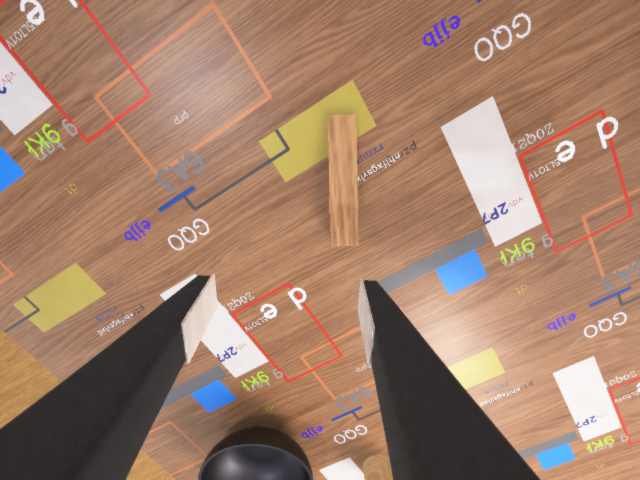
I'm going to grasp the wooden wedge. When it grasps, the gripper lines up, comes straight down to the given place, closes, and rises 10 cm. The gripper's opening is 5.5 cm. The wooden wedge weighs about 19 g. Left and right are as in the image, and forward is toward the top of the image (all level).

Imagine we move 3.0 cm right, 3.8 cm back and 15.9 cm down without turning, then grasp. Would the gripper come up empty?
No.

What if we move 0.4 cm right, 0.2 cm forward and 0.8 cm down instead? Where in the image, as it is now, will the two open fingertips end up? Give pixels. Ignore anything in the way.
(231, 275) and (367, 279)

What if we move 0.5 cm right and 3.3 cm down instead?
(245, 255) and (361, 258)

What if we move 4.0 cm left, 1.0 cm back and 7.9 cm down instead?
(189, 238) and (279, 241)

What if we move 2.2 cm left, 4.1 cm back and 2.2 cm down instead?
(193, 340) and (305, 343)
